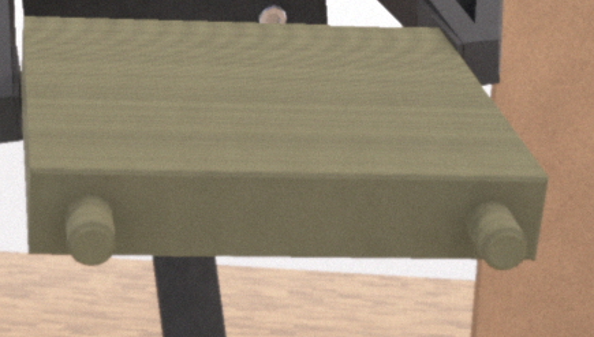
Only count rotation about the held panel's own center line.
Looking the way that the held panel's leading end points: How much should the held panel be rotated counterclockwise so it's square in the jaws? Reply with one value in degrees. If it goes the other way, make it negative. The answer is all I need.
-8
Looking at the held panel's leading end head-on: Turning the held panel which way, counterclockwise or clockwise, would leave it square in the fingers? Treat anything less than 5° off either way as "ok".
counterclockwise
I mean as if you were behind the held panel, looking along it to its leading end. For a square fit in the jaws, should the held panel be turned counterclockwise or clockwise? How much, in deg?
clockwise, 8°
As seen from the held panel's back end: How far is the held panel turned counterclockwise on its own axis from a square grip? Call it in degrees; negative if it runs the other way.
8
